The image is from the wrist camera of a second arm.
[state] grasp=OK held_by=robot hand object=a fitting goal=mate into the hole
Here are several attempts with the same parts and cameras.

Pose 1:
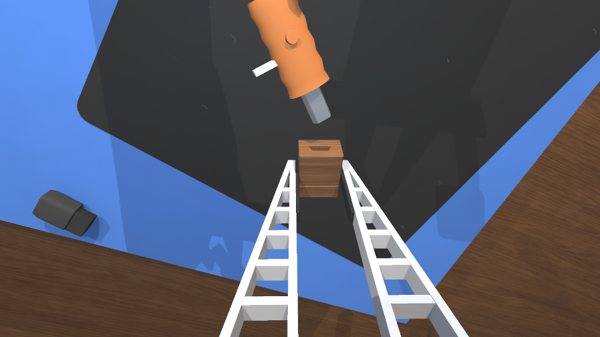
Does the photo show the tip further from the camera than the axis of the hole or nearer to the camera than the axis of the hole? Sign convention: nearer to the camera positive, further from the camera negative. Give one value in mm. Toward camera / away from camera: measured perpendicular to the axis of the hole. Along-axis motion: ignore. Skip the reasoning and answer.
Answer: -3
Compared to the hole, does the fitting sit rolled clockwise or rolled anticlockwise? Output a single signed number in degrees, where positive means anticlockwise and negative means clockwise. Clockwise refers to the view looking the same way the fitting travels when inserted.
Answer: 19
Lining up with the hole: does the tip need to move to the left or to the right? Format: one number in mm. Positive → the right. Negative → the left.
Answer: 0
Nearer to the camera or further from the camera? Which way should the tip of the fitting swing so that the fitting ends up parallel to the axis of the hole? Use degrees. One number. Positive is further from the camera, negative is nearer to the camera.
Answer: 7
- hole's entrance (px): [320, 147]
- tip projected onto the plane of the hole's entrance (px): [321, 143]
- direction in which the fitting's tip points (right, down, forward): [0.41, 0.80, 0.44]

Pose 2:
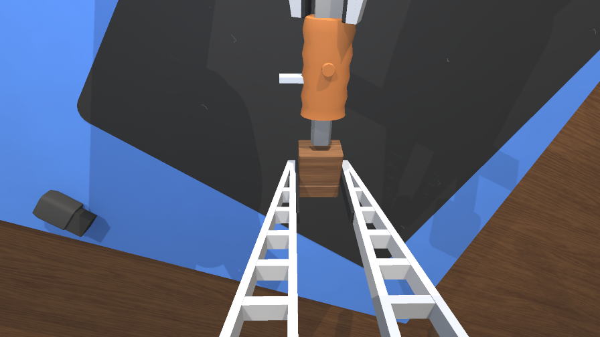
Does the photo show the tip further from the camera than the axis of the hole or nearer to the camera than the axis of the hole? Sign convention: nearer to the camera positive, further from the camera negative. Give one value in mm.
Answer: 0
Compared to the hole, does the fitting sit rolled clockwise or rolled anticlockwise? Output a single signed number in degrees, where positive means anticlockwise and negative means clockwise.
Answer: 0
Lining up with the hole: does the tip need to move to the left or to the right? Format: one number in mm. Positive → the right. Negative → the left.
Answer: 0
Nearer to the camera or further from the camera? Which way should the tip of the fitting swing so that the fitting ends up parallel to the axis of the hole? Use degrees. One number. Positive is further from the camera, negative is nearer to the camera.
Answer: 0
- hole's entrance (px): [320, 147]
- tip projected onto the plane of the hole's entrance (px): [320, 147]
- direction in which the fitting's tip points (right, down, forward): [-0.02, 0.79, 0.62]

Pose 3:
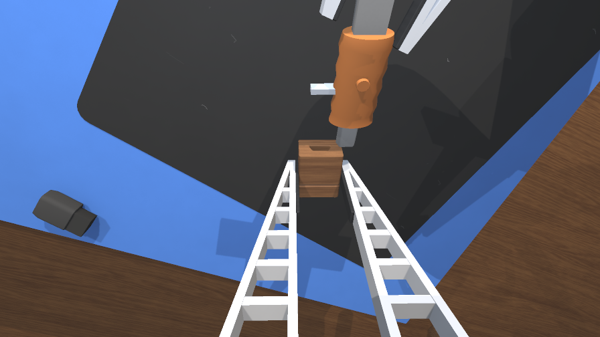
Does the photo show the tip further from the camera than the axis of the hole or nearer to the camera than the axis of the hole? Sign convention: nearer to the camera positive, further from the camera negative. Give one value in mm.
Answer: -4
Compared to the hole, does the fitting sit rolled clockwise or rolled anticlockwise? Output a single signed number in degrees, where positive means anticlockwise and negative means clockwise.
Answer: 2
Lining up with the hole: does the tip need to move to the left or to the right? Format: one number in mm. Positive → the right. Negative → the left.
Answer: -11
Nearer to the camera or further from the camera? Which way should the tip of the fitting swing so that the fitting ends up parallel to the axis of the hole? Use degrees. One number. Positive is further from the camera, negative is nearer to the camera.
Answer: -11
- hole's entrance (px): [320, 147]
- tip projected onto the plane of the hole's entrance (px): [345, 145]
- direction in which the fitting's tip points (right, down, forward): [-0.03, 0.65, 0.76]

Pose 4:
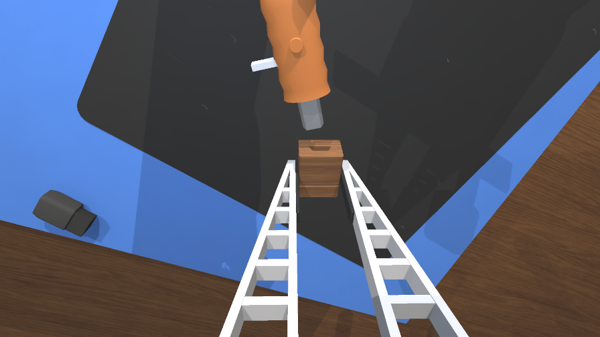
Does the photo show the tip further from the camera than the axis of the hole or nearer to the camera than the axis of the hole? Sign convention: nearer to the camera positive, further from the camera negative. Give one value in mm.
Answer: 2
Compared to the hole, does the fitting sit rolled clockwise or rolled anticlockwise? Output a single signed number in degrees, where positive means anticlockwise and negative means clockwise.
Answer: 0
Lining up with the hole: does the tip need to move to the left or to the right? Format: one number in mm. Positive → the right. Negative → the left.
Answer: 3
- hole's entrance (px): [320, 147]
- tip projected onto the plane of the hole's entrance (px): [312, 149]
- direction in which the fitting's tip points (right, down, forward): [0.20, 0.78, 0.60]

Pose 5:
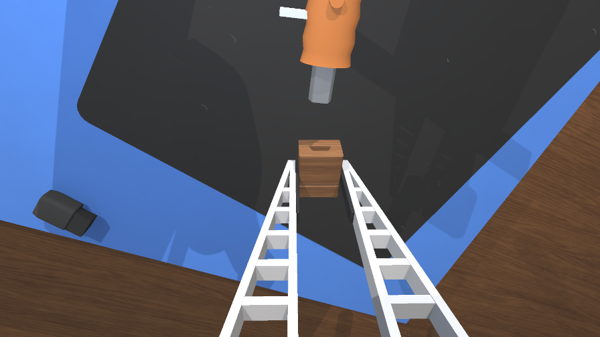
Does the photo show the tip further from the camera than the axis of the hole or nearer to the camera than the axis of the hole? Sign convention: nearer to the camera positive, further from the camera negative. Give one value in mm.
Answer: 3
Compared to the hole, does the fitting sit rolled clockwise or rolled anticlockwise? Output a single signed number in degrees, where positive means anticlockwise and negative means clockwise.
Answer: -2
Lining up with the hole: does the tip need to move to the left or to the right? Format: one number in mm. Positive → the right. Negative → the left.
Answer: 2
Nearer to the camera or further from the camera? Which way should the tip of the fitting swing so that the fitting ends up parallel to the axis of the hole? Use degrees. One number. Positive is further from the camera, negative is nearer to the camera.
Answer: 5
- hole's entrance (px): [320, 147]
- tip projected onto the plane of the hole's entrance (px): [316, 151]
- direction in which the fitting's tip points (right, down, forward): [-0.10, 0.83, 0.55]

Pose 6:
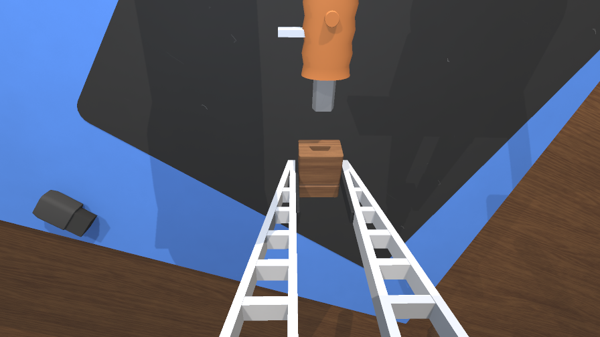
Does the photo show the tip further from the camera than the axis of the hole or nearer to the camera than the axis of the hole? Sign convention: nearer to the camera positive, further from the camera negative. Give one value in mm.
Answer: 0
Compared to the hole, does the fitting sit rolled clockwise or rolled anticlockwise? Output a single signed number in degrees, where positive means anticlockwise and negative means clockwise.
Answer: 0
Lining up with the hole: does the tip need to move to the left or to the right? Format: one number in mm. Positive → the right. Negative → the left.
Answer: 0
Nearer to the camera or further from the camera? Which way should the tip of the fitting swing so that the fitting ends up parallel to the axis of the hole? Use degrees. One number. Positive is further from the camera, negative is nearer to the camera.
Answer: 0
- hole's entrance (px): [320, 147]
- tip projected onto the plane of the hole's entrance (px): [320, 147]
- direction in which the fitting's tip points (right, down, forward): [-0.02, 0.79, 0.62]

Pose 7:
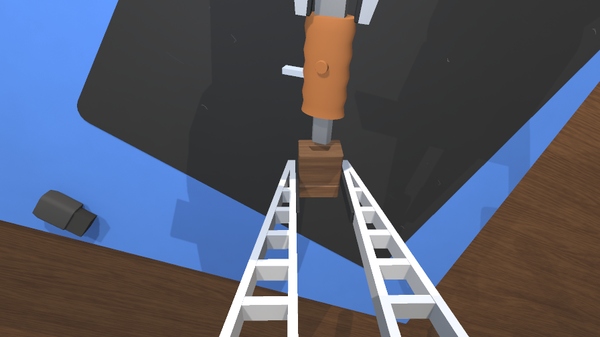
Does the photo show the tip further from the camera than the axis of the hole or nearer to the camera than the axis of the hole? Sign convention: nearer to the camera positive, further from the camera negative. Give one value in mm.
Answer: -1
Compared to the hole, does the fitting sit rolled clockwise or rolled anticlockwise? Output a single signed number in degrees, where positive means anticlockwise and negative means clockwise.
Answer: -24
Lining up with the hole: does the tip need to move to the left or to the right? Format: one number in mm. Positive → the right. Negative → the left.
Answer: 0
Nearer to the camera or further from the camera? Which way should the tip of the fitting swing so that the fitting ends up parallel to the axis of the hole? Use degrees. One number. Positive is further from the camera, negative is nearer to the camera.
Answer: 0
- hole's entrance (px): [320, 147]
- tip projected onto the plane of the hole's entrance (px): [319, 146]
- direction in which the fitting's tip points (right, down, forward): [-0.03, 0.79, 0.62]

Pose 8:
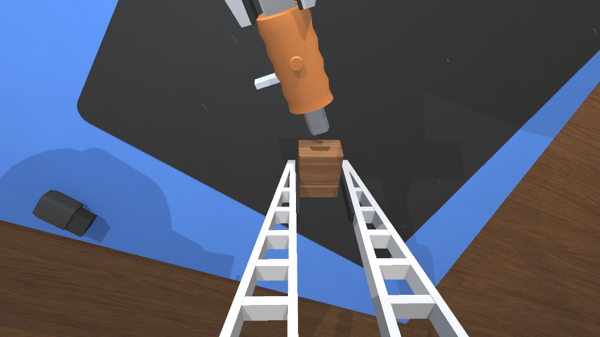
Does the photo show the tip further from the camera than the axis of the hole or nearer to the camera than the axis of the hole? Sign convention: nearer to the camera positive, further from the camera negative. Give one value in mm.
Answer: -2
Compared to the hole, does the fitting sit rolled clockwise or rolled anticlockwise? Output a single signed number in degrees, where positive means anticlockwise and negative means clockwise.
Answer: 1
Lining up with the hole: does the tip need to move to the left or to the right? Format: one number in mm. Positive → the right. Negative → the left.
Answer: 1
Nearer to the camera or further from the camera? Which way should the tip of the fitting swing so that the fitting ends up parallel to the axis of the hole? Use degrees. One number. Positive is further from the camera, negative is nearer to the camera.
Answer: -8
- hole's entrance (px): [320, 147]
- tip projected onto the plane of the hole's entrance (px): [319, 145]
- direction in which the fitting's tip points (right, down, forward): [0.29, 0.68, 0.67]
